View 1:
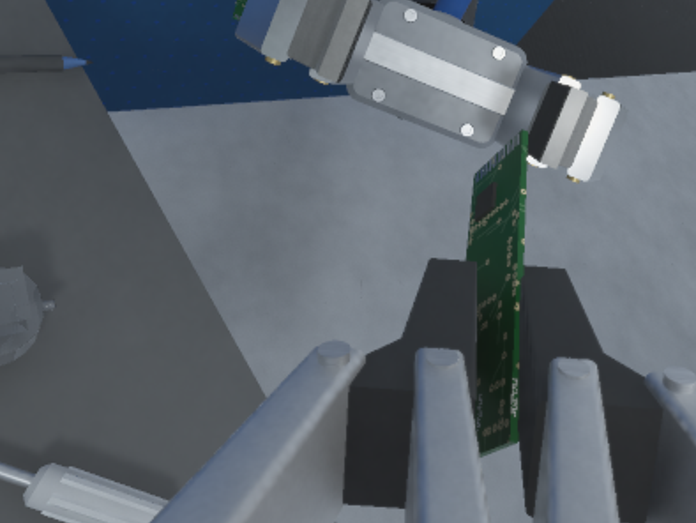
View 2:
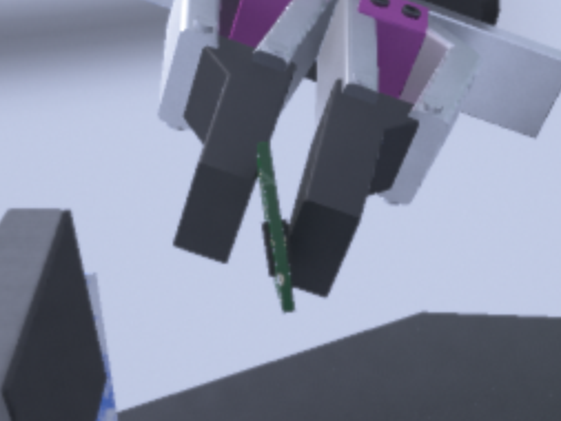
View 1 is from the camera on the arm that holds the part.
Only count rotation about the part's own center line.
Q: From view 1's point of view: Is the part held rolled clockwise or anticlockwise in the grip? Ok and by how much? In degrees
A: clockwise, 27.9°
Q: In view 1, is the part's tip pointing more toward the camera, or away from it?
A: away
